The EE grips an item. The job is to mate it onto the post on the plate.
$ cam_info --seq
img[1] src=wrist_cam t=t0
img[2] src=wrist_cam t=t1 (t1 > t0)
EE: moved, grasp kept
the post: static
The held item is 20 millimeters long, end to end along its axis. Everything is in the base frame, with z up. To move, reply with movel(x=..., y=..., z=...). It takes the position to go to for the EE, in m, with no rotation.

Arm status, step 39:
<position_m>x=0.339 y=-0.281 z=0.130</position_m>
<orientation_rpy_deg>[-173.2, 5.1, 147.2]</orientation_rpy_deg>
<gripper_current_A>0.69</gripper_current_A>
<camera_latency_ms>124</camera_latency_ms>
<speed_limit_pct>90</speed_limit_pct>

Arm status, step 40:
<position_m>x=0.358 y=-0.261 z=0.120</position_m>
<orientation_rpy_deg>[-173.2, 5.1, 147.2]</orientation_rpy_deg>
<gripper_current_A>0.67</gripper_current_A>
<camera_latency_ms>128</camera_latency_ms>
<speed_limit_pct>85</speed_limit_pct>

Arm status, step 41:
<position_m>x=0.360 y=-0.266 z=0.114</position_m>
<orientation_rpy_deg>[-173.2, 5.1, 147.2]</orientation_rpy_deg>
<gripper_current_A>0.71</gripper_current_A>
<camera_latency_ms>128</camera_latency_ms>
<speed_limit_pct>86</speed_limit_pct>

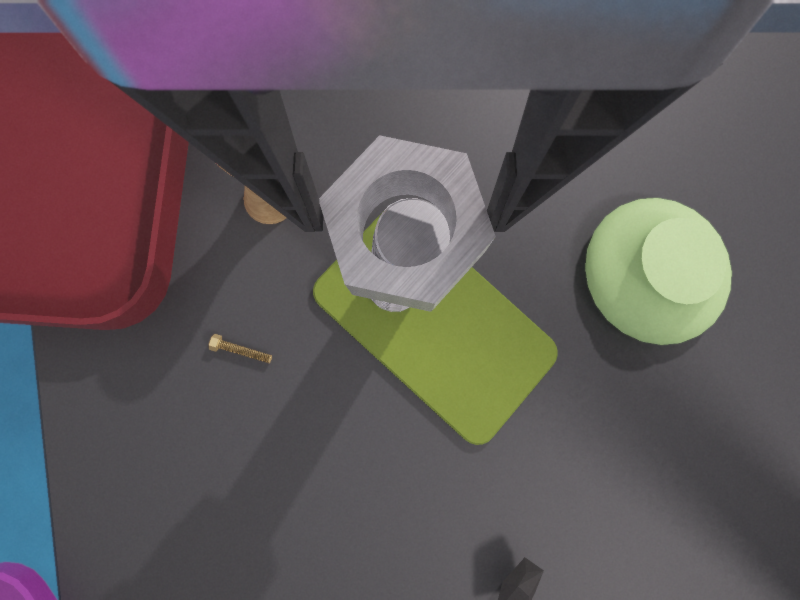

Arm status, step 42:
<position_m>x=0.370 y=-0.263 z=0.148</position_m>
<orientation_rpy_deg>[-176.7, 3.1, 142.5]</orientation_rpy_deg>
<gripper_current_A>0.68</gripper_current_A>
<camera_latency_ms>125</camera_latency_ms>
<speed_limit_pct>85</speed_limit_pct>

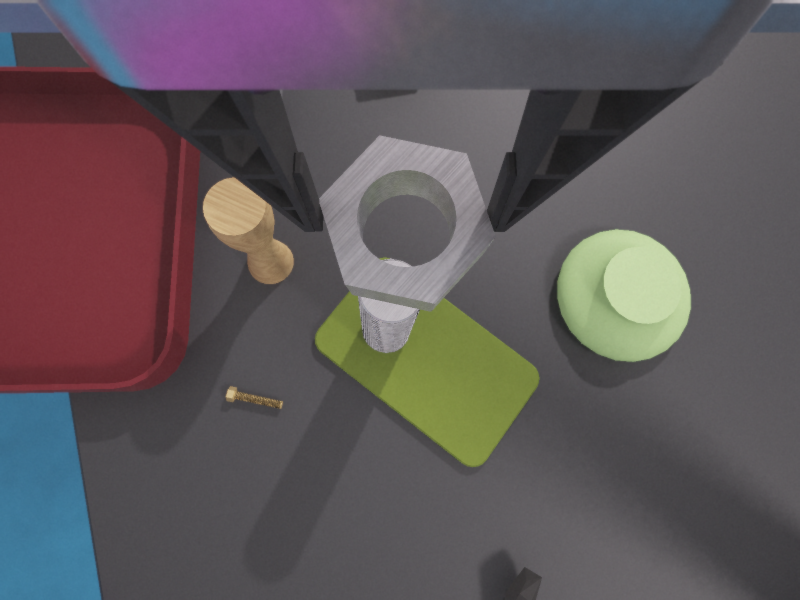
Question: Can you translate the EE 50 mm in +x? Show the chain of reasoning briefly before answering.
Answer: Now at x=0.370 y=-0.263 z=0.148
Move by x=0.050 y=0.000 z=0.000
x: 0.370 + 0.050 = 0.420
y: -0.263 + 0.000 = -0.263
z: 0.148 + 0.000 = 0.148
Answer: movel(x=0.420, y=-0.263, z=0.148)
